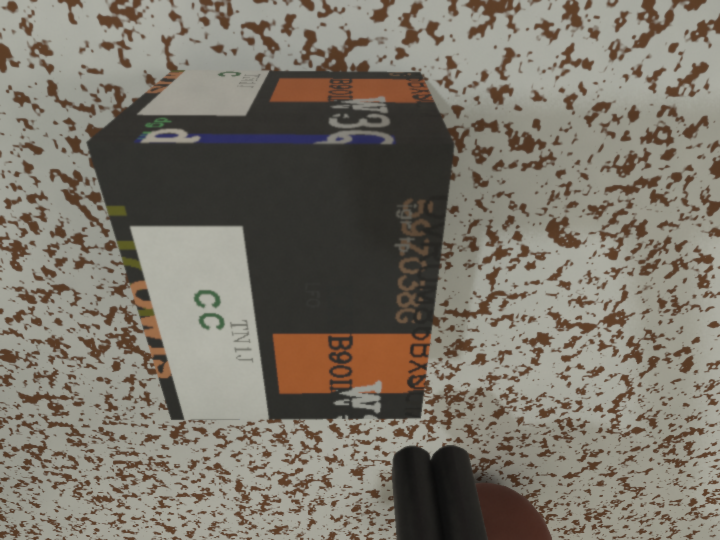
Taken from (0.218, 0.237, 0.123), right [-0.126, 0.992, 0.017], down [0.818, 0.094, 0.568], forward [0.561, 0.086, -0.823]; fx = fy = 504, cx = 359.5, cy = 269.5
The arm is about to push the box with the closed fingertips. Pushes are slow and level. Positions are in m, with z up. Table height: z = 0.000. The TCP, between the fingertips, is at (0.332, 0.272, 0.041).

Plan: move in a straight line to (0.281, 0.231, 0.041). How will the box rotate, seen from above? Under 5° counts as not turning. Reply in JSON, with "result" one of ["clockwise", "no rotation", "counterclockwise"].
{"result": "no rotation"}
